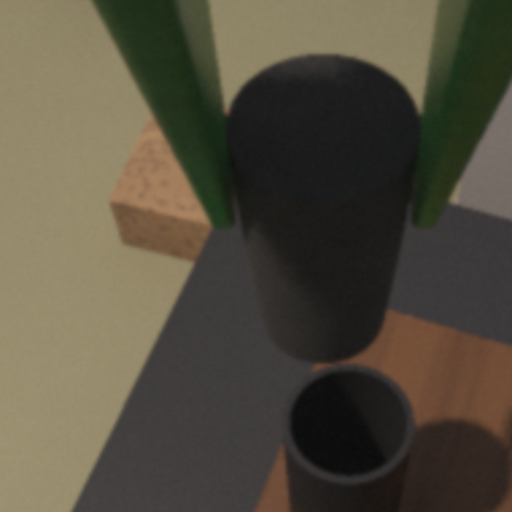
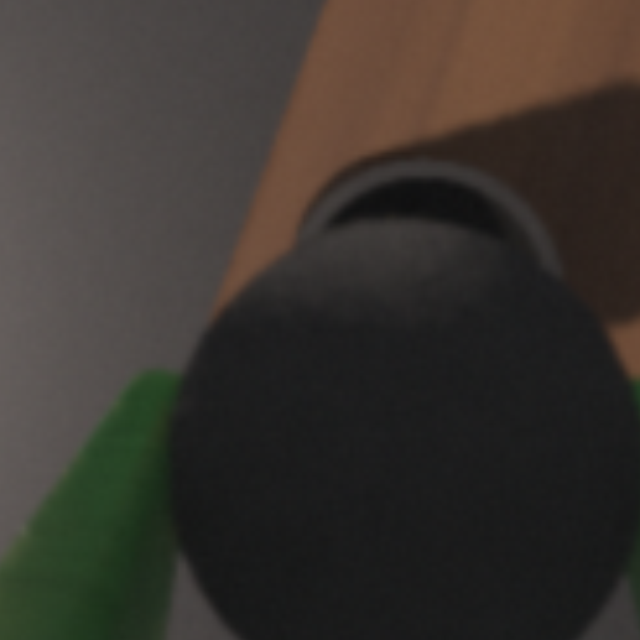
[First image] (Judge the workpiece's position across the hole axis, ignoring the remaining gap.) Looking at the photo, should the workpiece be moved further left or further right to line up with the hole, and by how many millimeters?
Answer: Further right, 5 mm
